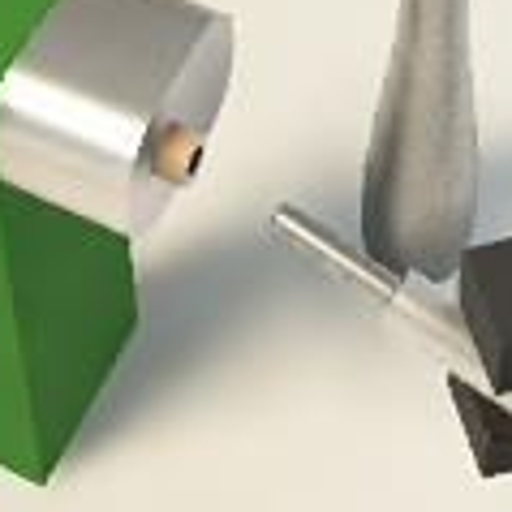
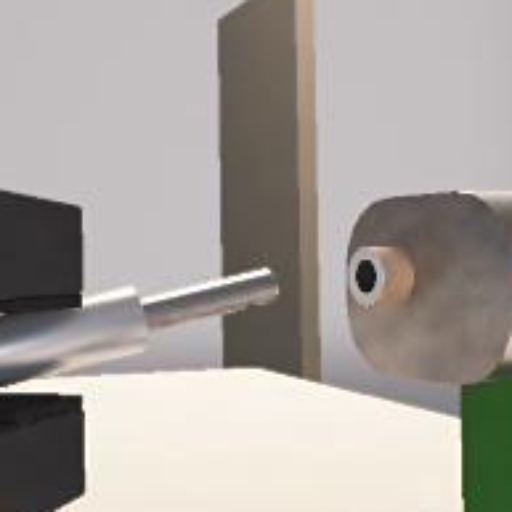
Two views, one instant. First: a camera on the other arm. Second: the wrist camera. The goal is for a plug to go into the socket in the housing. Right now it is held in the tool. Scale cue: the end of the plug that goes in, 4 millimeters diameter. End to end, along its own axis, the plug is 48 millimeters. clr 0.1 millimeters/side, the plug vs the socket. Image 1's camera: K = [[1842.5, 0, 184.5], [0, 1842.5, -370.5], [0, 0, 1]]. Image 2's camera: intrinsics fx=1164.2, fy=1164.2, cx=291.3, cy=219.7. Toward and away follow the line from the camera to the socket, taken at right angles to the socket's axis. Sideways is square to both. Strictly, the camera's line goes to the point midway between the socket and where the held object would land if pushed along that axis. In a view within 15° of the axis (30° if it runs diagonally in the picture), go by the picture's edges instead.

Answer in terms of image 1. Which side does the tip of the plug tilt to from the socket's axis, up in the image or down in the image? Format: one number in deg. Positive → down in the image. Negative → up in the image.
-11
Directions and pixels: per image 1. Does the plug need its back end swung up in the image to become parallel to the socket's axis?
Yes
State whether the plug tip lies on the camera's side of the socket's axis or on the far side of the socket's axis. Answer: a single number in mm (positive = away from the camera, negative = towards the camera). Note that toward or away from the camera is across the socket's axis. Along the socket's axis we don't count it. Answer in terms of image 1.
-0.5
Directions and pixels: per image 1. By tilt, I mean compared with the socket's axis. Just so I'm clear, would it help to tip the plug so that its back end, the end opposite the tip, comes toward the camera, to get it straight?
Yes
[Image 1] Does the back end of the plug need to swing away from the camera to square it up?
No
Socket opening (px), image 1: [194, 161]
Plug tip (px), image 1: [275, 213]
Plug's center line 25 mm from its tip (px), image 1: [445, 329]
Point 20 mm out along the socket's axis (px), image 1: [335, 219]
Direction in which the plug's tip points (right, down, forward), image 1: [-0.82, -0.47, 0.32]
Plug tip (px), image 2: [273, 284]
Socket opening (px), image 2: [366, 276]
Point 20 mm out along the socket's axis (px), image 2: [228, 280]
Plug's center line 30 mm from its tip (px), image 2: [32, 344]
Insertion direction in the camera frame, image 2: [0.83, 0.01, 0.56]
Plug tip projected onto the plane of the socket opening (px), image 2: [356, 281]
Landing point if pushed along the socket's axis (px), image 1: [187, 176]
